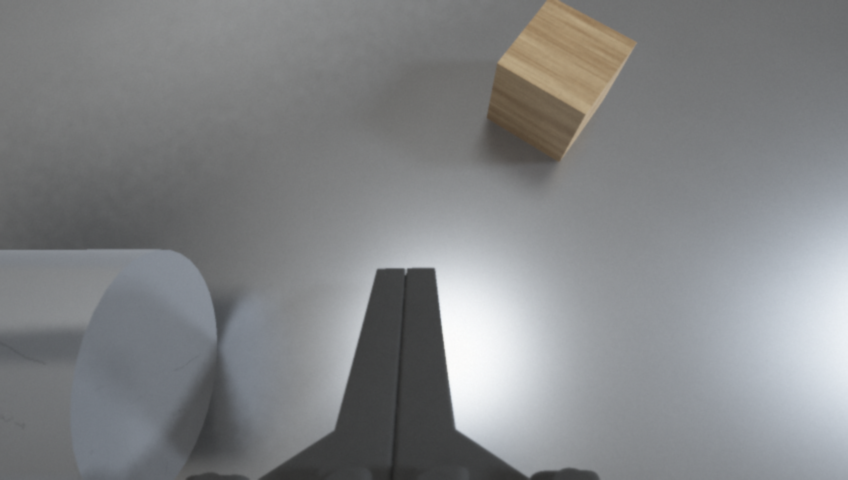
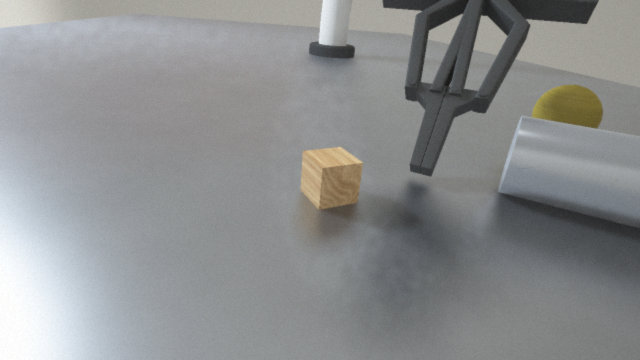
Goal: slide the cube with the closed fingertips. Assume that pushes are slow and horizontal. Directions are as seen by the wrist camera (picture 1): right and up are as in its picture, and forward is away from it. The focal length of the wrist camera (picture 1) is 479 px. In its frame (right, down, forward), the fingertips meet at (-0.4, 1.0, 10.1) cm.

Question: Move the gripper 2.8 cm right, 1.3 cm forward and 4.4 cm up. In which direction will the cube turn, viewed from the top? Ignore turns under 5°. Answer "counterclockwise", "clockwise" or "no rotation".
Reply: clockwise

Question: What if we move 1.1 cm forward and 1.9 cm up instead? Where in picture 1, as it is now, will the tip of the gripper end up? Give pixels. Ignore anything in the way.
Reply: (408, 201)

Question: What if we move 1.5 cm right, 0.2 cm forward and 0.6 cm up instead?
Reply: (477, 259)
